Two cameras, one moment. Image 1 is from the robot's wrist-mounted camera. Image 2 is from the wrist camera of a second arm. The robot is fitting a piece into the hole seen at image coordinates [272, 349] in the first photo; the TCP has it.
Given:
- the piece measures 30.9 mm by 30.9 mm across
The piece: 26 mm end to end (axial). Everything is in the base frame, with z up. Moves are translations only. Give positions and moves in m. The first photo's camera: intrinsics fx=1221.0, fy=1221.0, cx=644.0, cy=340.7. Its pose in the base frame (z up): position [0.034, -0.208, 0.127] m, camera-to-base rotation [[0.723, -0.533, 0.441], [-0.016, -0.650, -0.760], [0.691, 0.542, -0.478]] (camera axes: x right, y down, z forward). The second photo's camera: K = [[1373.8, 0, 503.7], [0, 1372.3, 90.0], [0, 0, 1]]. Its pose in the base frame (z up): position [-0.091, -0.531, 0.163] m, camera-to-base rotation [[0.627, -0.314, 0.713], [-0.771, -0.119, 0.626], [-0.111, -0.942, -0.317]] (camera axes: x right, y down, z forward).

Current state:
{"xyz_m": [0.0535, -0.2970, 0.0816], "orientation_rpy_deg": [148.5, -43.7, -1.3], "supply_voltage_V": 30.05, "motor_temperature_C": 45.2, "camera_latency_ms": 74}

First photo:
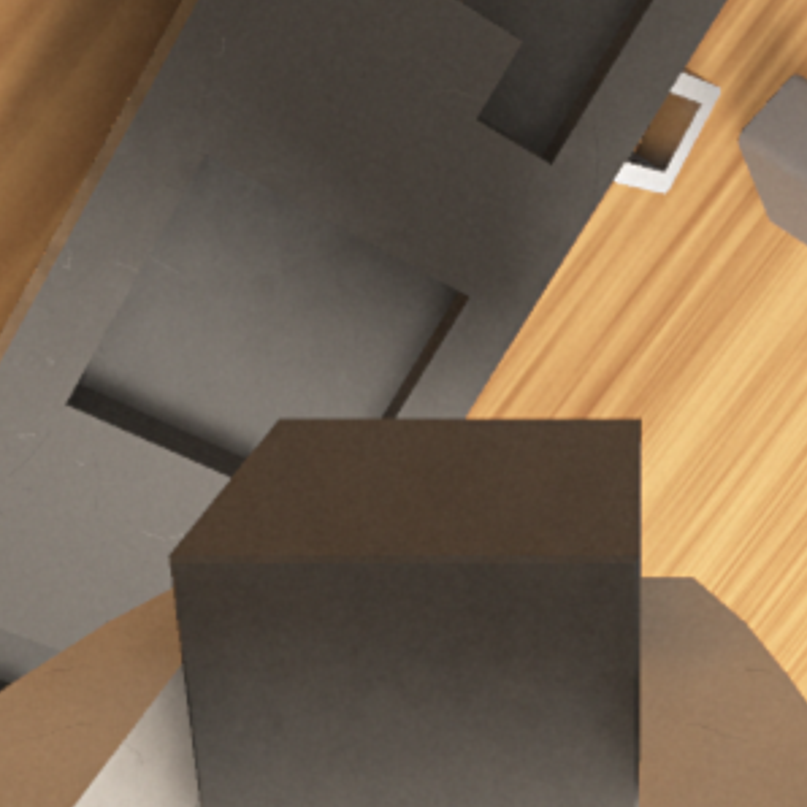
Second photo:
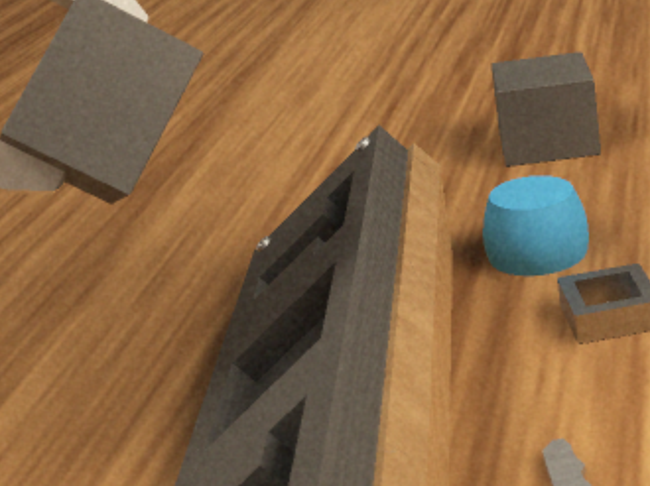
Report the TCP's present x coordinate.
0.0535 m
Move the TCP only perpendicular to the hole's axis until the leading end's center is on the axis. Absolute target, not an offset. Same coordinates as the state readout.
[0.0400, -0.2892, 0.0695]
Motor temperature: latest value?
45.2 C
